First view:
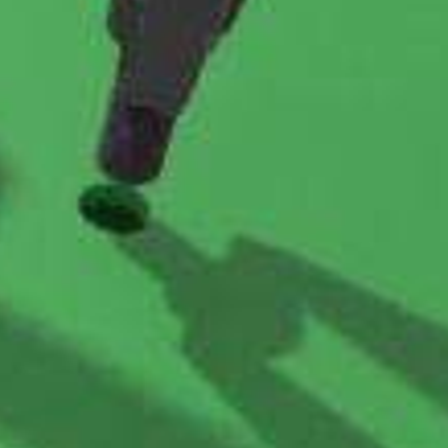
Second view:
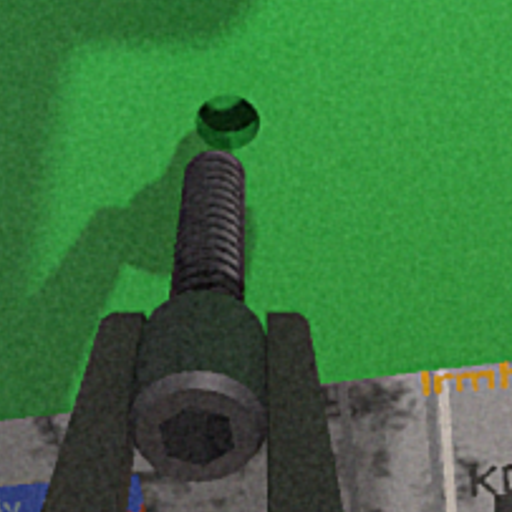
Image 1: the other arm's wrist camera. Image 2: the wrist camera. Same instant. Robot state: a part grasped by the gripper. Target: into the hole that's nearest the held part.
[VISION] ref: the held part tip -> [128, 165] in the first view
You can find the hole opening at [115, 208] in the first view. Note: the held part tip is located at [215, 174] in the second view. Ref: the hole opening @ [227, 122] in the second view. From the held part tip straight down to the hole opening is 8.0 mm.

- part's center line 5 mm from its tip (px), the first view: [136, 132]
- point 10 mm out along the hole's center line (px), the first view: [131, 144]
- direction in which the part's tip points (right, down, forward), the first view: [-0.05, 0.73, 0.68]
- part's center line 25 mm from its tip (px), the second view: [199, 400]
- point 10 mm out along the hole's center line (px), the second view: [224, 185]
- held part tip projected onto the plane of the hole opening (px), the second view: [218, 125]
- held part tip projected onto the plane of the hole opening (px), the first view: [115, 215]
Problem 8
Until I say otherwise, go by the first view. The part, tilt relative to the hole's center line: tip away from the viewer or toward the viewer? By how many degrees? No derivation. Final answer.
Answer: away, 0.1°
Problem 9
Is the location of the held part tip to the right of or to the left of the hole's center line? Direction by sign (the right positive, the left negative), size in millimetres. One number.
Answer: 0.2
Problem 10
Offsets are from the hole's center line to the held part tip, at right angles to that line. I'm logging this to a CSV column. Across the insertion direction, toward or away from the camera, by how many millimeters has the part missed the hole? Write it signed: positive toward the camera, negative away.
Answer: 1.3
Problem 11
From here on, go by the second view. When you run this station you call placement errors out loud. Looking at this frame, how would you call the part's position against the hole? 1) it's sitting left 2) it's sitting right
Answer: 1
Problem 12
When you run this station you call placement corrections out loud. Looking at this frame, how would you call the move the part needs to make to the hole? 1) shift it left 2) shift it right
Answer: 2
